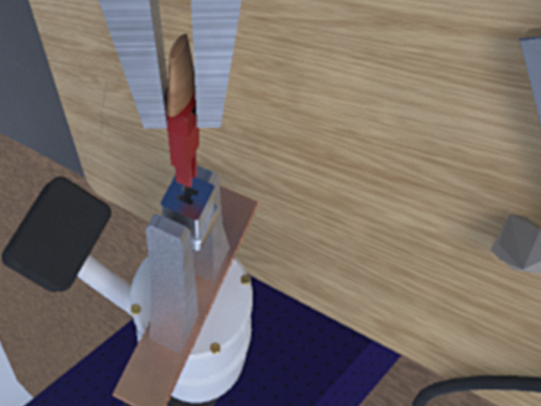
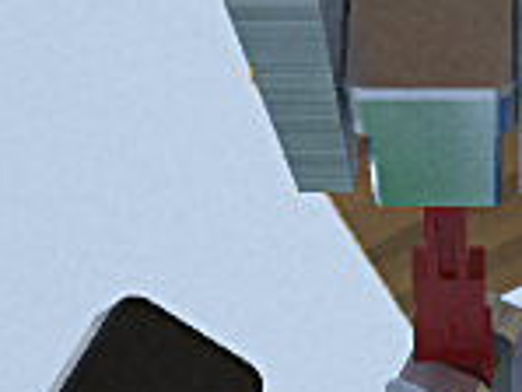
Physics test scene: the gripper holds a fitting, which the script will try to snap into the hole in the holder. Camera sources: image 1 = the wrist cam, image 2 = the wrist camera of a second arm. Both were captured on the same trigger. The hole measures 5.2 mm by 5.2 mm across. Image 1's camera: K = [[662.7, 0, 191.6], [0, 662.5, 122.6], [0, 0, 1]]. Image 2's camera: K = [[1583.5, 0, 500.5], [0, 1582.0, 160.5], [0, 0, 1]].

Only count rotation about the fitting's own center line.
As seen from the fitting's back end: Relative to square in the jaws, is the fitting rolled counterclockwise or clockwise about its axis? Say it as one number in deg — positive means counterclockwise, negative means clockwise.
-26
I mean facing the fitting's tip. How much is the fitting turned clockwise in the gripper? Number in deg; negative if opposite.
-26
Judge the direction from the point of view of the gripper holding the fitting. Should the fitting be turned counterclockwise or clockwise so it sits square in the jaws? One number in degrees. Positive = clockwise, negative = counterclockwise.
-26
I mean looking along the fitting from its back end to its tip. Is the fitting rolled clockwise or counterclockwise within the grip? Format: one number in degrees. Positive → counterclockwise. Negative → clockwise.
-26
